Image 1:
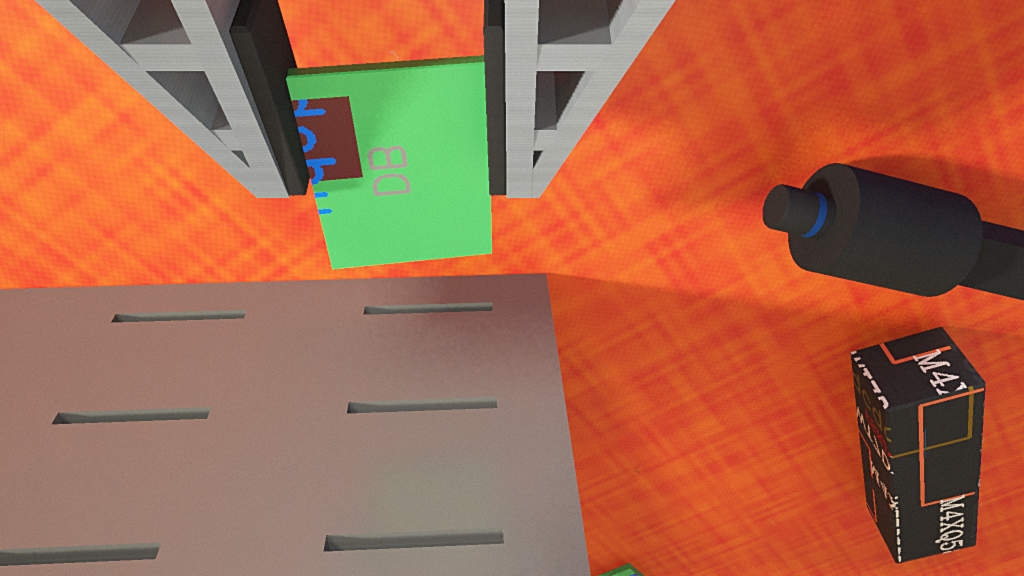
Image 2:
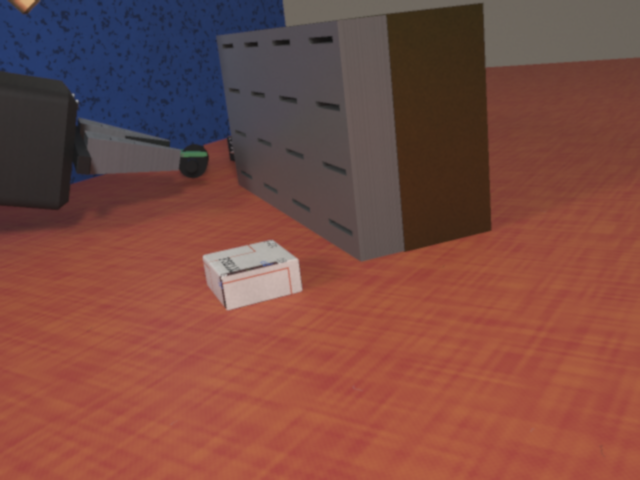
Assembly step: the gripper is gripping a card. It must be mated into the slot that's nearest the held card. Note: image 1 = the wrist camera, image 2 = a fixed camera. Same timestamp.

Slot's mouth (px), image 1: [422, 405]
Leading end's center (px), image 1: [412, 257]
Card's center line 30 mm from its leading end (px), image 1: [390, 80]
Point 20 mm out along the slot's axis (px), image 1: [412, 311]
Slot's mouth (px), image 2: [240, 133]
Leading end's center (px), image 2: [202, 153]
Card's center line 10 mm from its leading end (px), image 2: [185, 154]
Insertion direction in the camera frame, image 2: [0.92, -0.21, 0.33]
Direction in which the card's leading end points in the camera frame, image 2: [0.93, -0.08, 0.37]
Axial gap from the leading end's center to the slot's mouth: 24.2 mm
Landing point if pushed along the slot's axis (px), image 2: [242, 146]
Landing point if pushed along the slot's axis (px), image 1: [424, 371]

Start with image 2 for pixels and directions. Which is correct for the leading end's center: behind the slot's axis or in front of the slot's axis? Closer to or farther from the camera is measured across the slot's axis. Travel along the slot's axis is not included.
Behind

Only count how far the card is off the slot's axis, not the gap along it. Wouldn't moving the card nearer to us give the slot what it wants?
Yes

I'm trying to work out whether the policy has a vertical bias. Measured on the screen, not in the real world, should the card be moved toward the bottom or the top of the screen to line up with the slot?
Top

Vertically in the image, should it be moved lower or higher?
Higher

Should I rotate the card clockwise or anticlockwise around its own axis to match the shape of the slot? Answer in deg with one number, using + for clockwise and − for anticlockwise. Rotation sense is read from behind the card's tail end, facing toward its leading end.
6

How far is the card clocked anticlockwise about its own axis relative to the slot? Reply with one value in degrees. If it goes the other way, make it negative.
6

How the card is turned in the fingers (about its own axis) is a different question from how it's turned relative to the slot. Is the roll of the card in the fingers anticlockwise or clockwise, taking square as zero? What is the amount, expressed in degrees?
Anticlockwise, 9°

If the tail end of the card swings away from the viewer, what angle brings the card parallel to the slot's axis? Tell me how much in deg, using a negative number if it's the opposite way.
1

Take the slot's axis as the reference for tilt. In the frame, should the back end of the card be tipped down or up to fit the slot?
down

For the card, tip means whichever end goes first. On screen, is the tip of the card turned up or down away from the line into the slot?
down
